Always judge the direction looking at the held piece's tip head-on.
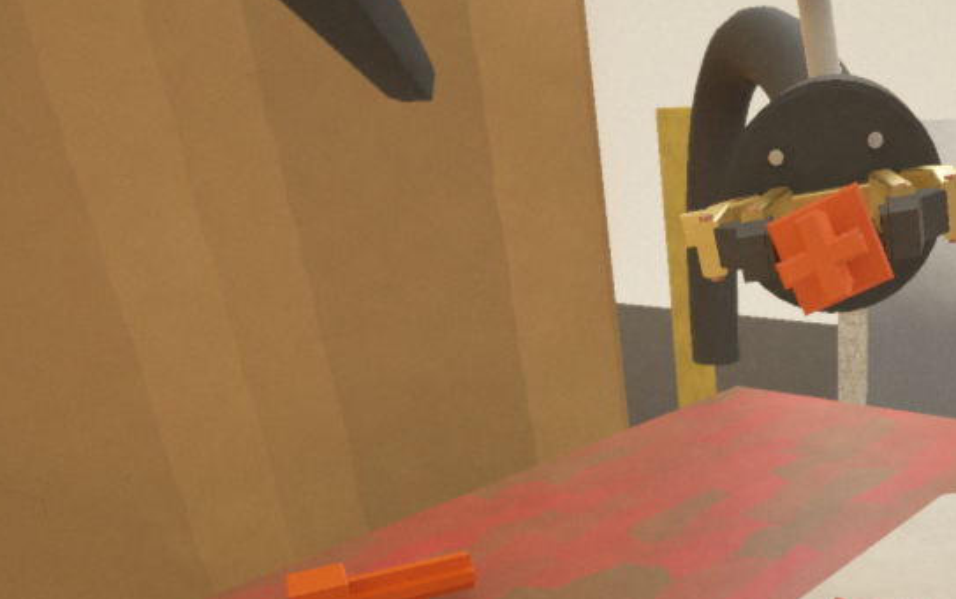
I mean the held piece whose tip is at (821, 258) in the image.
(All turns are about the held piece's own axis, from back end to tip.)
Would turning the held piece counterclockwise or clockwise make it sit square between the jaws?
Clockwise

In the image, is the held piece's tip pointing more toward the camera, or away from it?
Toward
